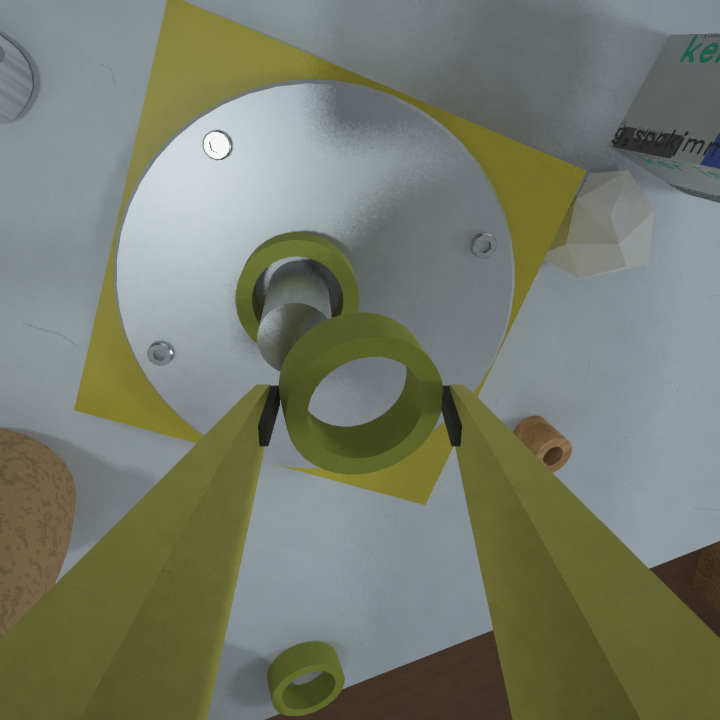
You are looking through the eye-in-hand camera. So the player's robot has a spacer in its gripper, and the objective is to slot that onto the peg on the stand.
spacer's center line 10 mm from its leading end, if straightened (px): (357, 402)

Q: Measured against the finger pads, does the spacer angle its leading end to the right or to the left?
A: left
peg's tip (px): (295, 339)
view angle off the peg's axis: 20.1°

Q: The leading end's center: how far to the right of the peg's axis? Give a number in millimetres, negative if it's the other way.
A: 10.8
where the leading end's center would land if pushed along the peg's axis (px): (351, 371)
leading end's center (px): (353, 380)

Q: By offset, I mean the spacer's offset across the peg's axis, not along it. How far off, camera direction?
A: 7.7 mm too far from the camera.

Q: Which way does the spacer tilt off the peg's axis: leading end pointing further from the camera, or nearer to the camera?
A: nearer

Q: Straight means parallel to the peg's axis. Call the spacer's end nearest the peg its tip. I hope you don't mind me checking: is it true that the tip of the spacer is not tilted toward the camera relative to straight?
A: No
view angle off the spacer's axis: 33.2°
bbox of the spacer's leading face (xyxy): [278, 312, 424, 441]

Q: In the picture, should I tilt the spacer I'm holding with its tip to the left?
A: No

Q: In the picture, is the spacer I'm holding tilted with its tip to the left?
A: Yes
